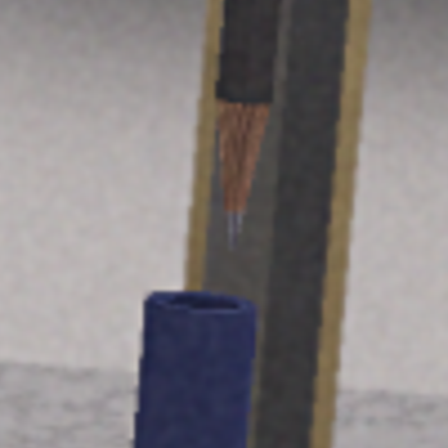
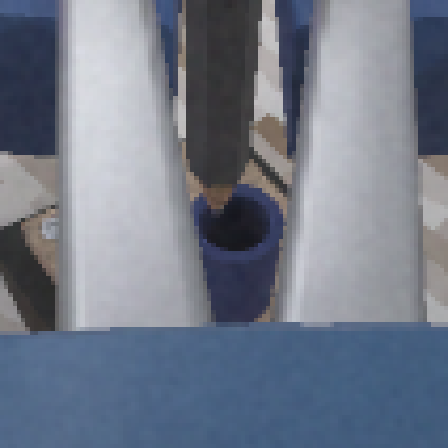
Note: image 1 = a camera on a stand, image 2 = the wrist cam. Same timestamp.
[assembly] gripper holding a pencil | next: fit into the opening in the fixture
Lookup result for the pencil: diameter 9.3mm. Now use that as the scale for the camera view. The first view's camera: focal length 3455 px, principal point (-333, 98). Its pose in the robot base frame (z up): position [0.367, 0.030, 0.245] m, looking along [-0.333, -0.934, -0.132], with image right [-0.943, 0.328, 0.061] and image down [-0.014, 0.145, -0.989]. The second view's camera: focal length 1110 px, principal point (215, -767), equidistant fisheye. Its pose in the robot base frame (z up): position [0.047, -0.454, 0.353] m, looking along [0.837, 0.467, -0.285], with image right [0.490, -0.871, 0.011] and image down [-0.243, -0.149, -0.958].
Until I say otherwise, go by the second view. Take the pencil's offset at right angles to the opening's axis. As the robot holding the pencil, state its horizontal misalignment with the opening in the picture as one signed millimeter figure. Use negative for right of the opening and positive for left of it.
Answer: +3.1 mm
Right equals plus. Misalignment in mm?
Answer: -3.1 mm
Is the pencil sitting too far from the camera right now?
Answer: No
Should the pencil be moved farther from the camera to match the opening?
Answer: Yes
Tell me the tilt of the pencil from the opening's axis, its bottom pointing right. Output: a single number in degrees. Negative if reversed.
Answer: 0
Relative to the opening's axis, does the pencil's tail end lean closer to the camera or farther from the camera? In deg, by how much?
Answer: 0 deg
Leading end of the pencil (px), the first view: (231, 248)
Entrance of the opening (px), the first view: (201, 301)
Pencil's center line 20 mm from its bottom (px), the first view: (242, 115)
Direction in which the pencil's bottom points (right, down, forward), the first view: [-0.06, 0.99, 0.13]
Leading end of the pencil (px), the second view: (216, 214)
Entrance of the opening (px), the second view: (235, 222)
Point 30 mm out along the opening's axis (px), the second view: (239, 157)
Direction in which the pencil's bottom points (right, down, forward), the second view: [-0.01, 0.96, 0.29]
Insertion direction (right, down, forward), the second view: [-0.01, 0.96, 0.29]
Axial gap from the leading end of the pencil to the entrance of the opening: 8.4 mm
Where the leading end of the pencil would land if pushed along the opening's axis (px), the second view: (215, 230)
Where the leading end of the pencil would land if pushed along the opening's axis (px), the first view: (226, 303)
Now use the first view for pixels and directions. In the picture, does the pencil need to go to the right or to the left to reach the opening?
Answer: It needs to go to the left.
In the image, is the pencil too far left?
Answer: No
